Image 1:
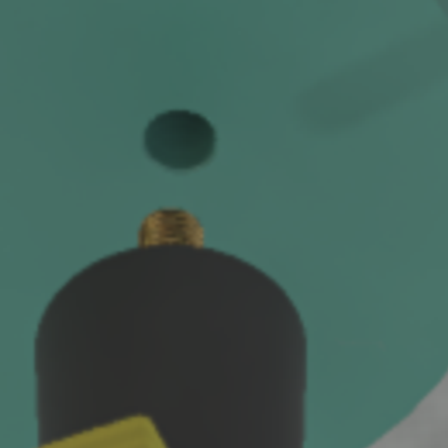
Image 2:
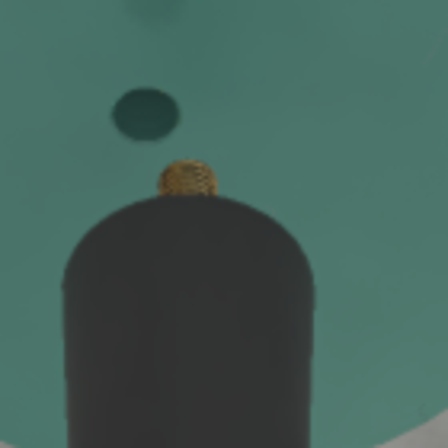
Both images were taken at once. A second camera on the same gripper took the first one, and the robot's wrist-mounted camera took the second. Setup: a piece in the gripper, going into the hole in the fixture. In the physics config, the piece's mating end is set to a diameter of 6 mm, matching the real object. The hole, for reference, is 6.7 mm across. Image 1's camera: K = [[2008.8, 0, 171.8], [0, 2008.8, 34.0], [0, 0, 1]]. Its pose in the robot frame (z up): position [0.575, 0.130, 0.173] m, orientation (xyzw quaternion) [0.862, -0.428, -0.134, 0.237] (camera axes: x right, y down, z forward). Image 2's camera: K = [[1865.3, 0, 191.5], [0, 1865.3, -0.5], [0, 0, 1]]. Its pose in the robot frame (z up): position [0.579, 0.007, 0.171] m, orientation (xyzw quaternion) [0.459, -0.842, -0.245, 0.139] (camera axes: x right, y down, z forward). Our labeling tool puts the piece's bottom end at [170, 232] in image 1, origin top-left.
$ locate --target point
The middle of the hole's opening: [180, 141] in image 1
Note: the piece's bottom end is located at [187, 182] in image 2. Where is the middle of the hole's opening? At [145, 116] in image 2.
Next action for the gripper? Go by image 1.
Move the piece 0.5 mm right and 4.7 mm closer to the camera. Then guide it straight in.
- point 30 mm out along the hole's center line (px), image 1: [171, 355]
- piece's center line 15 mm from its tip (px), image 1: [170, 338]
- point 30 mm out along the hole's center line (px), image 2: [142, 321]
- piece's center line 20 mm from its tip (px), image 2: [188, 316]
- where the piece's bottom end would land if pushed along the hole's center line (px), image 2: [187, 134]
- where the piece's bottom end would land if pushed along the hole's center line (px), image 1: [172, 182]
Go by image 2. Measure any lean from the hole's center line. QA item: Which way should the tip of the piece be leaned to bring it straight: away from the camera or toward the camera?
The tip should be leaned 2° toward the camera.
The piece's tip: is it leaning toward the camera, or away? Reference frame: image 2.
away
